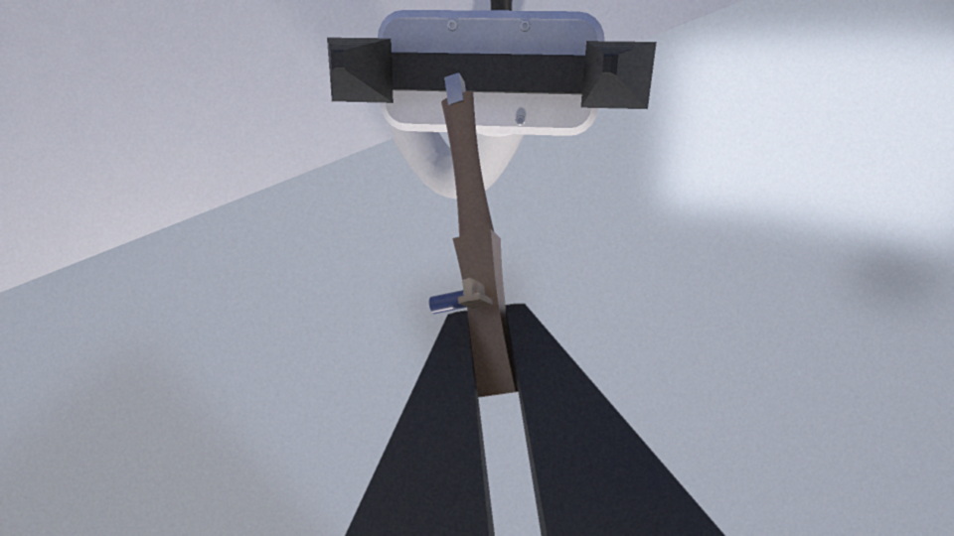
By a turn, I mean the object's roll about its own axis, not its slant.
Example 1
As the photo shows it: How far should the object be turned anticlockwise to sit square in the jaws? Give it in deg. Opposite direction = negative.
-16
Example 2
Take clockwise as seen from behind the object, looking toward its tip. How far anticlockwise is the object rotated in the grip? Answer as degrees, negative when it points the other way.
16
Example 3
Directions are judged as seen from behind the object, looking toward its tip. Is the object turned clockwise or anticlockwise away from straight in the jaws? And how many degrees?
anticlockwise, 16°
